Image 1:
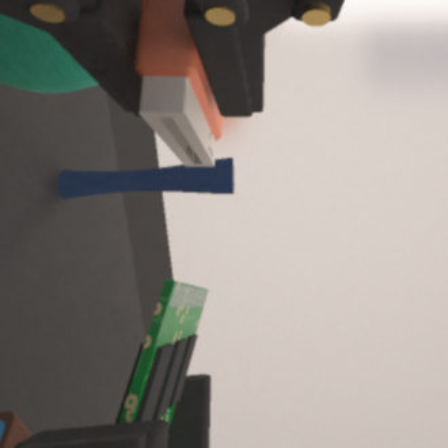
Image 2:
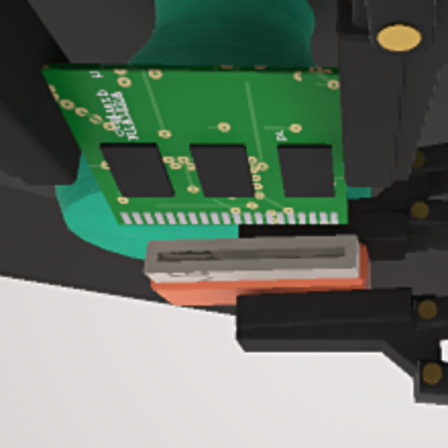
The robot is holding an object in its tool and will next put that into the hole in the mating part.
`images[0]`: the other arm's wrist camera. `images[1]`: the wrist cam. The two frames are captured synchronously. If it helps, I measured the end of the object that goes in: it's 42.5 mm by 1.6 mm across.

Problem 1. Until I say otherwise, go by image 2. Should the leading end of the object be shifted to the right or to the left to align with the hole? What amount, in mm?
Left, 4.5 mm
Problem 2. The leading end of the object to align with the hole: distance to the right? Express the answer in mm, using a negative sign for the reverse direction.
-4.5
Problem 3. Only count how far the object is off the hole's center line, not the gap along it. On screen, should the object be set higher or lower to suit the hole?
higher
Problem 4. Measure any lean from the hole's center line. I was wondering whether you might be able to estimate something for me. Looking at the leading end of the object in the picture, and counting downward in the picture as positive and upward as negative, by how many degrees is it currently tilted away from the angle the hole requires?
+13.2°
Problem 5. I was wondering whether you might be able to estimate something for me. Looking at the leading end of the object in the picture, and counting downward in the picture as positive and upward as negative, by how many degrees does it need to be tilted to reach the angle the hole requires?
-13.2°
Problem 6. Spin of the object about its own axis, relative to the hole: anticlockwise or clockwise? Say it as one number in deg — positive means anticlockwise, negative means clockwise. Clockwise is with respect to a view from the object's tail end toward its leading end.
+1.1
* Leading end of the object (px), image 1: (191, 285)
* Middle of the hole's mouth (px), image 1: (184, 145)
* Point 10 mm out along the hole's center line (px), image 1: (181, 188)
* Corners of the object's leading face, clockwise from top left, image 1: (165, 278), (175, 280), (208, 289), (202, 287)
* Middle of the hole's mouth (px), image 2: (251, 254)
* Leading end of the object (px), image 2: (235, 221)
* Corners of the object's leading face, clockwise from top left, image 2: (121, 218), (346, 217), (346, 224), (119, 225)
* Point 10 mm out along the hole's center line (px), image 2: (240, 238)
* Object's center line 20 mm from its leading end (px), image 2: (216, 152)
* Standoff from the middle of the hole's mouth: 30.3 mm
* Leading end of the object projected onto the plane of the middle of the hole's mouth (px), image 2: (269, 271)
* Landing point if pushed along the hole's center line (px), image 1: (201, 140)
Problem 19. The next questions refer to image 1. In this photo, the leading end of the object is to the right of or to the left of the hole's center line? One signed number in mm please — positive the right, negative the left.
+3.5
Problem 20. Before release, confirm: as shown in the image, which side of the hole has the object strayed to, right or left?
Right
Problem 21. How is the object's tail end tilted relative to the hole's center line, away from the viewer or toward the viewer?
Toward
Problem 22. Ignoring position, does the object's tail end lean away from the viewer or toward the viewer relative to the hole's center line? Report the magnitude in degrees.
Toward, 2.4°
